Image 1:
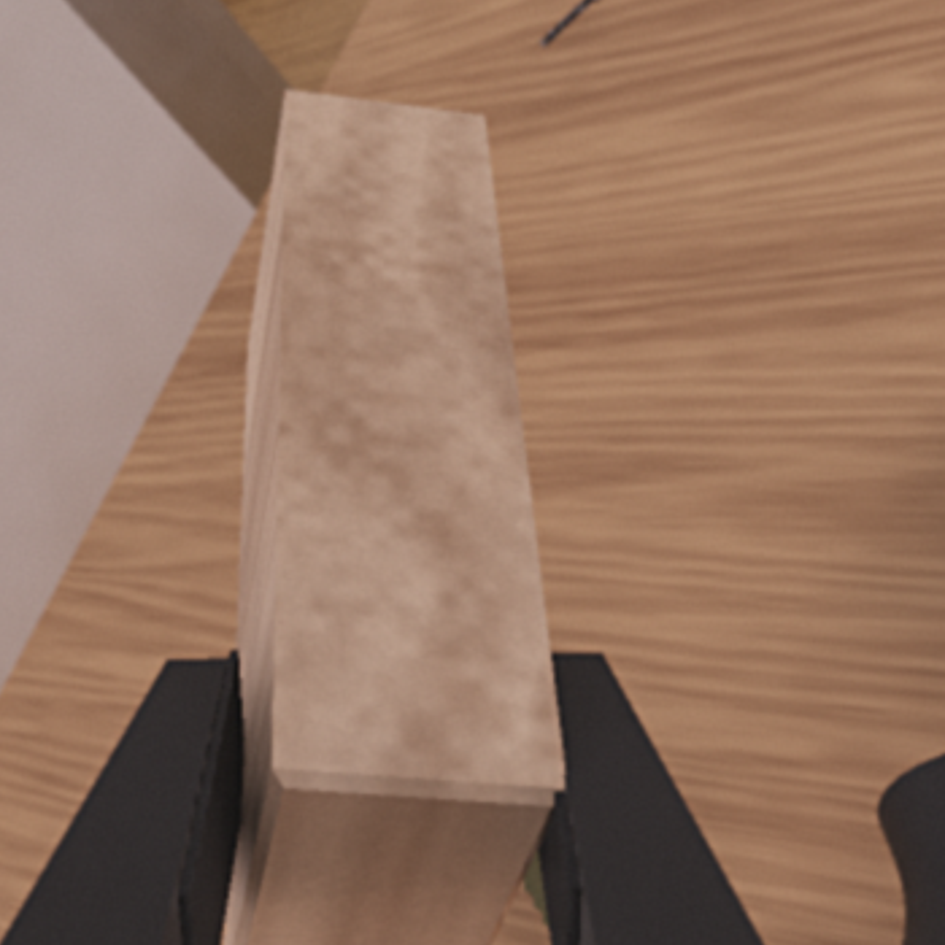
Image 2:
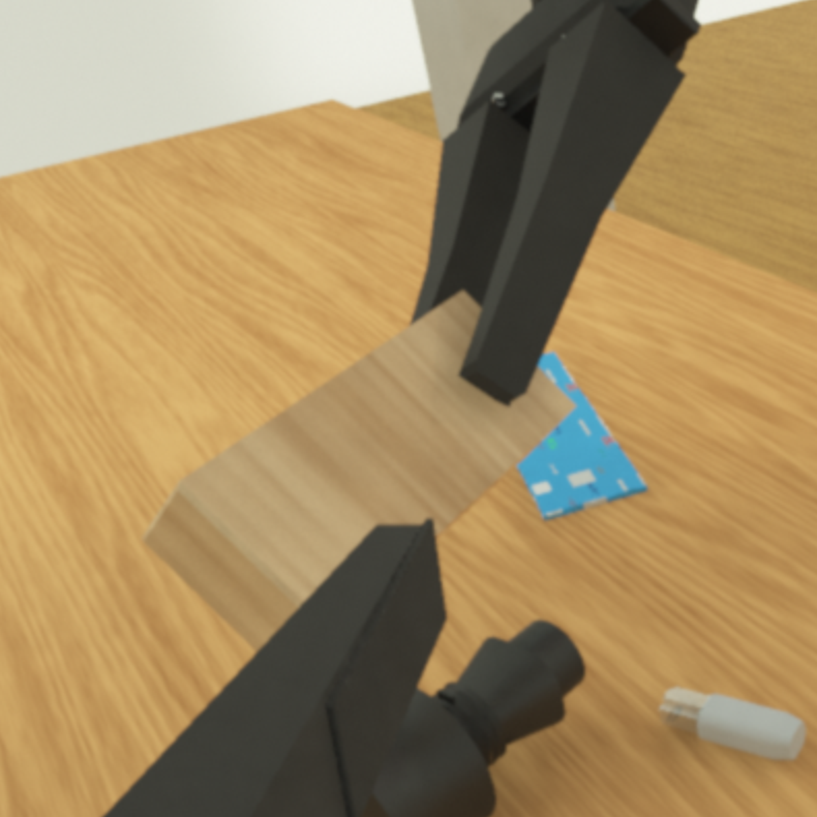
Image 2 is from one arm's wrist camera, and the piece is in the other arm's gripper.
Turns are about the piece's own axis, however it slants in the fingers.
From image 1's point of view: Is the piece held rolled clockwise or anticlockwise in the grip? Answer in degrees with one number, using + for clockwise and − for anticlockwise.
11.3
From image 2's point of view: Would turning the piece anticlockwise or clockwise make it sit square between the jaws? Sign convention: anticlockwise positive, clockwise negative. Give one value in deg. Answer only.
-11.3
